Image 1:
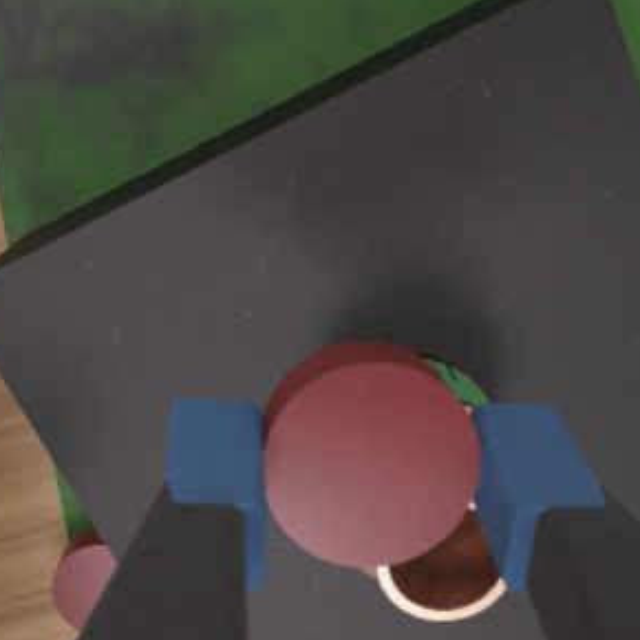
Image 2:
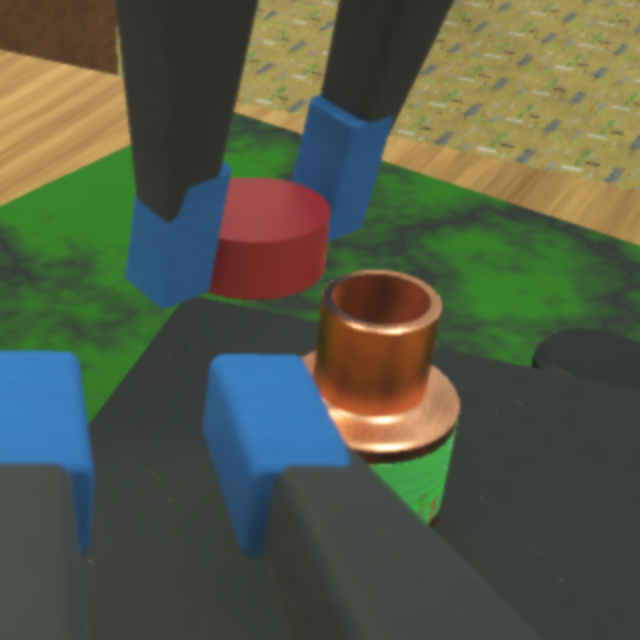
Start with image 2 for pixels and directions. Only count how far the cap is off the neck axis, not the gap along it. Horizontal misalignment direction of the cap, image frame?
left

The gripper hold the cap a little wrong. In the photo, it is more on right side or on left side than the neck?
Left side

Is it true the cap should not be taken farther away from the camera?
Yes

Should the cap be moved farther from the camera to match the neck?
No

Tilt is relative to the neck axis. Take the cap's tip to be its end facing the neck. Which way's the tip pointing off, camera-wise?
Toward the camera.

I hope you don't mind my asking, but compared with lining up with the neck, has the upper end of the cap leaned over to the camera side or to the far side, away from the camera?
Far side

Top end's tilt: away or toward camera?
away
